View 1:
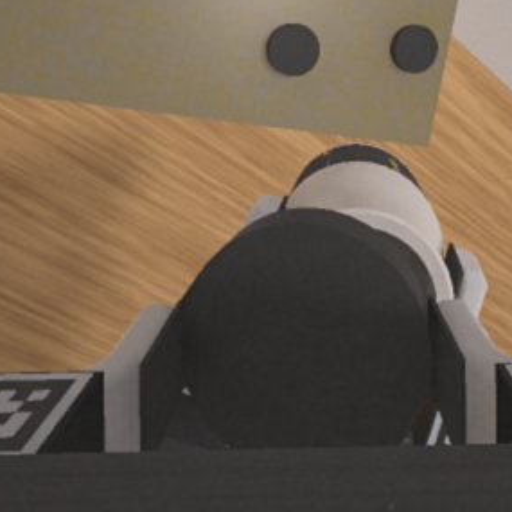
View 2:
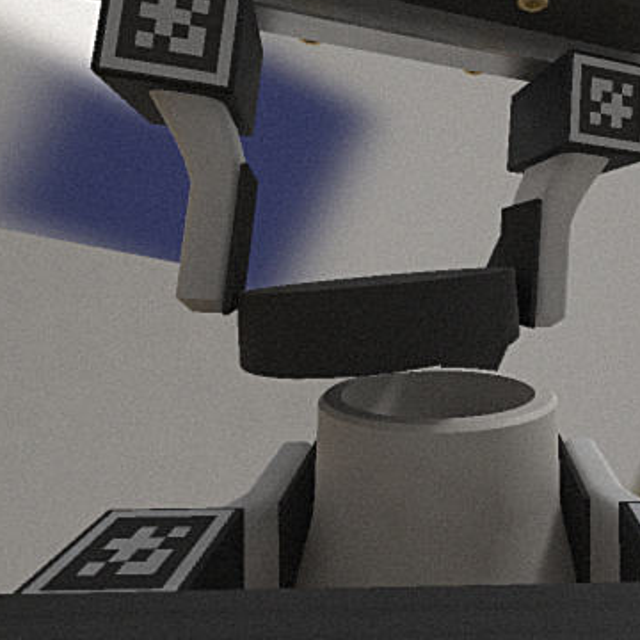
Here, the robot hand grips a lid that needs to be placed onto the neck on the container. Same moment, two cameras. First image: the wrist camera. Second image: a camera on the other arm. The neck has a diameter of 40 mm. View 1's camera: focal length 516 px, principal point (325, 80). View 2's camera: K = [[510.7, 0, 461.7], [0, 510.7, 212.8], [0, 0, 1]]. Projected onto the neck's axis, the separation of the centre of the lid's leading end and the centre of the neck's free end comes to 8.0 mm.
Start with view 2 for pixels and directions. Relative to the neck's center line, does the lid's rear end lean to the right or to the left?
Left
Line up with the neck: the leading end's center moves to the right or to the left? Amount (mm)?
9.1 mm right
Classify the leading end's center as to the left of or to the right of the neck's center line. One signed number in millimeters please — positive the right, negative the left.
-9.1
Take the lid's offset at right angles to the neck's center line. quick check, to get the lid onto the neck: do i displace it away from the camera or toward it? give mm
away from the camera, 1.9 mm
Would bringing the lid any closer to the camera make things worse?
Yes
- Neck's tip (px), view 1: (358, 303)
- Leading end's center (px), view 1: (311, 321)
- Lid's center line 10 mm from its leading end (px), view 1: (301, 348)
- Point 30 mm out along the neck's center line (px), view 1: (360, 391)
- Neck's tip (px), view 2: (439, 390)
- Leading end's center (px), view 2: (385, 344)
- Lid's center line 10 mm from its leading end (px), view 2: (381, 285)
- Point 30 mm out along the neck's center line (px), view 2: (440, 216)
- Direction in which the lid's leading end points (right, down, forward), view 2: [0.08, 0.99, -0.08]
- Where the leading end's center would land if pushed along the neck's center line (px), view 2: (385, 393)
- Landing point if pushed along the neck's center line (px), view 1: (314, 303)
